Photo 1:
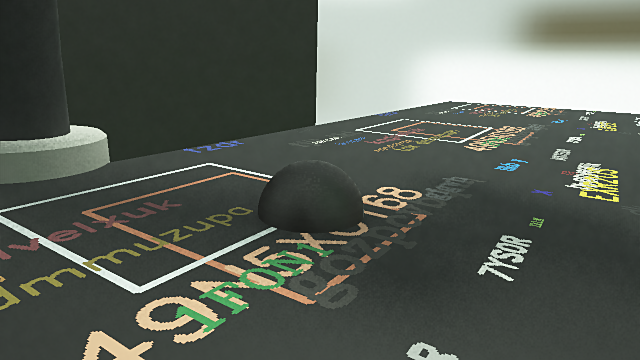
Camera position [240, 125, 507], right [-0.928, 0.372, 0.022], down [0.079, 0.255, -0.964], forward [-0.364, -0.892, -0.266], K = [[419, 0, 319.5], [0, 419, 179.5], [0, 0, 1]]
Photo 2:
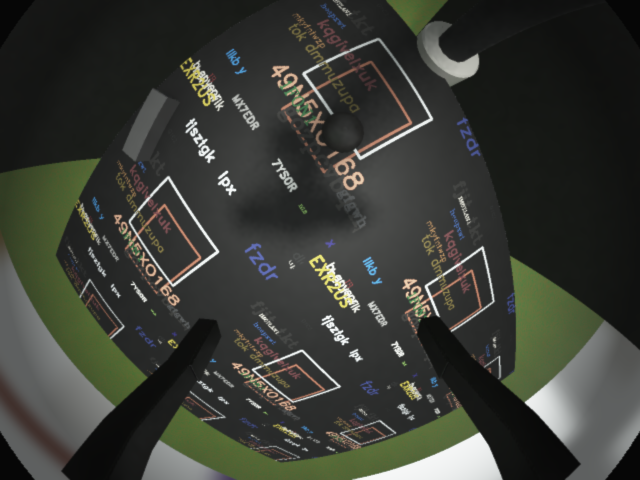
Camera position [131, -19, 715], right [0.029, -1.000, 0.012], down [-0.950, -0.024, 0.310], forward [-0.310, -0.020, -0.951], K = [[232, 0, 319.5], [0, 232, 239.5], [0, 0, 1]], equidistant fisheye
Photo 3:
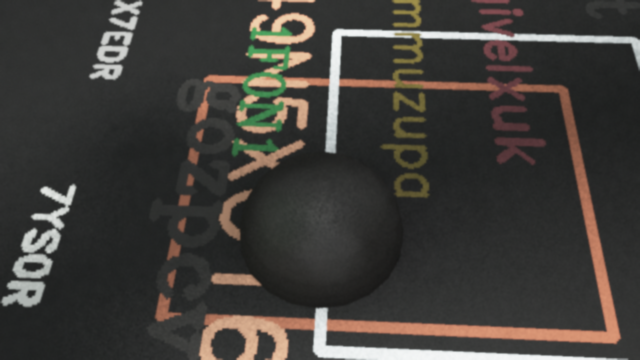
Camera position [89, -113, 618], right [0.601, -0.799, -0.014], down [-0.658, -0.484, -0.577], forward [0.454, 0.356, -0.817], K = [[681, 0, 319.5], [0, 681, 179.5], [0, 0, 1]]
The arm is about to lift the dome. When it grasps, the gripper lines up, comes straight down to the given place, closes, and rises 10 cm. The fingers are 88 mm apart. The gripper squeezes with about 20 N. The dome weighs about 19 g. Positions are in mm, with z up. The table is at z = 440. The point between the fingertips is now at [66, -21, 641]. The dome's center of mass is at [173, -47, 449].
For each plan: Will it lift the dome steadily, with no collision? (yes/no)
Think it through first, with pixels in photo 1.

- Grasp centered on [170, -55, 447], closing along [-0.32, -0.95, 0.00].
Open fingertips: [308, 170] and [314, 227]
Their height above the table: 7 mm
Way in: clear.
The fingers overlap it by 18 mm from their tips.
Width at the pads: 47 mm
Once gripped, the pads press on it about 20° from head-on.
Weight: about 19 g
Center of mass: [311, 193], 0 mm horizontally from the middle of where it's gripped
The pads can hold that.
Answer: yes
